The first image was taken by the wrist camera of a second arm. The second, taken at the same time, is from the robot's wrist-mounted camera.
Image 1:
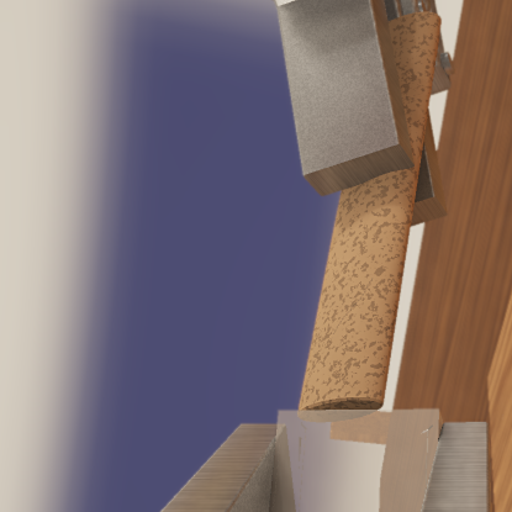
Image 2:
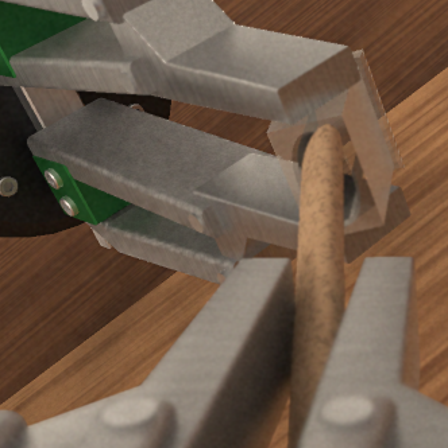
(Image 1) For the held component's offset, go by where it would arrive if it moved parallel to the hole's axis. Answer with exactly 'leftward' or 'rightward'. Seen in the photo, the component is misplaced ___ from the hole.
leftward
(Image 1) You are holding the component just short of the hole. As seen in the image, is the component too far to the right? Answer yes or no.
No
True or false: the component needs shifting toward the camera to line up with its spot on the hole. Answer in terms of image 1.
True
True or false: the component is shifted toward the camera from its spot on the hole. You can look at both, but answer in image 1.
False
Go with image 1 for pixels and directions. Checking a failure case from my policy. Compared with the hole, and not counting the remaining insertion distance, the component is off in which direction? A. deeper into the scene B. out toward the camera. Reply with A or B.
A
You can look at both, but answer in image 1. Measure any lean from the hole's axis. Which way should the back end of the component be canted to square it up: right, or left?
It should be canted left.
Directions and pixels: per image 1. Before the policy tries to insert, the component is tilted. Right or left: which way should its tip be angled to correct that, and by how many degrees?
Right, 5 degrees
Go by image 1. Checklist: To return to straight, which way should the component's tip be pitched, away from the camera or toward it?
The tip should be pitched 6° away from the camera.
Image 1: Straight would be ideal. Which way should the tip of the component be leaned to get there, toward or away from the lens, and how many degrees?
Away from the lens, 6°
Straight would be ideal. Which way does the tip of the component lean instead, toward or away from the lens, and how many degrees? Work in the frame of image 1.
Toward the lens, 6°
